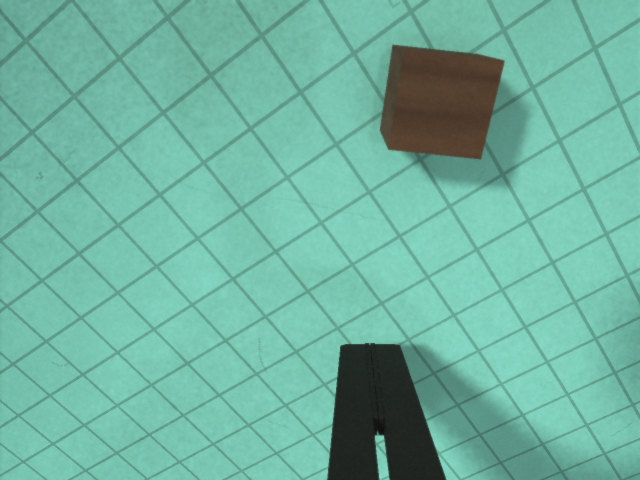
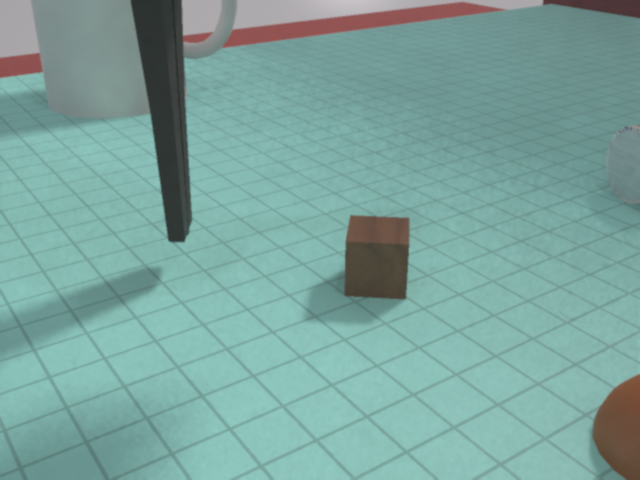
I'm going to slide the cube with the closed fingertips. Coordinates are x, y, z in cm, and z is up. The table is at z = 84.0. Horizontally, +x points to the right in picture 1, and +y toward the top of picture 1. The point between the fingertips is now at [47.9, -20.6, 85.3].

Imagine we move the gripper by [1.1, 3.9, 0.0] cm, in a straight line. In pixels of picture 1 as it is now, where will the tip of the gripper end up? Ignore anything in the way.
[418, 224]

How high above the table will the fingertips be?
1.3 cm

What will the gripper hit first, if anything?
Nothing
